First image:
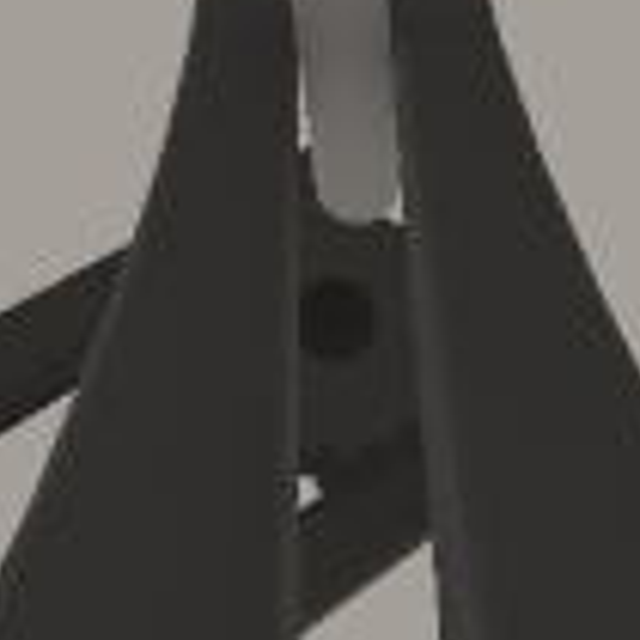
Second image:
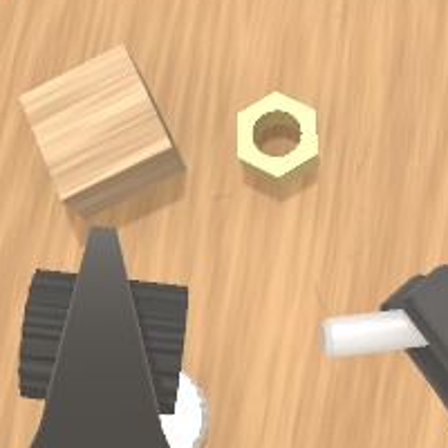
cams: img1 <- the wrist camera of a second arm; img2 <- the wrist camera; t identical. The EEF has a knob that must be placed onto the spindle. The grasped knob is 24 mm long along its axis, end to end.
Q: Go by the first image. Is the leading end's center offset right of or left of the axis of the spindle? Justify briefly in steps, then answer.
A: Leading end at [335, 319], spindle at [358, 188]
Gap along the axis ≈ 23.2 mm
Pushed straight on, it lands at [317, 182]
Its miss has a component of 40.5 px left
Scale that way ≈ 13.23 px/mm
Offset = 40.5 / 13.23 = 3.1 mm
Answer: left

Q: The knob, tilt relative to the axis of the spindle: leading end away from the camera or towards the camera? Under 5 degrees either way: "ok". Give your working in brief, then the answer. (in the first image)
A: Leading end at [335, 319]
20 mm back along its center line: [345, 366]
If it were straight, that would be at [348, 419]
The difference has a component of 50.7 px away from the camera
At about 11.29 px/mm, that's 50.7 / 11.29 = 4.5 mm
Its rear end leans asin(4.5 / 20) = 13° that way, so its leading end points towards the camera
Answer: towards

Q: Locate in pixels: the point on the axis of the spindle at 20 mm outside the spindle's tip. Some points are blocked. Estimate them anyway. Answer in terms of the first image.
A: [371, 308]

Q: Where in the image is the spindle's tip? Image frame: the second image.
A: [323, 338]

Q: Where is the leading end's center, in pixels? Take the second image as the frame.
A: [180, 351]

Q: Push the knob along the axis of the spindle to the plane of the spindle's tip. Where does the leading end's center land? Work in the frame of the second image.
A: [326, 333]
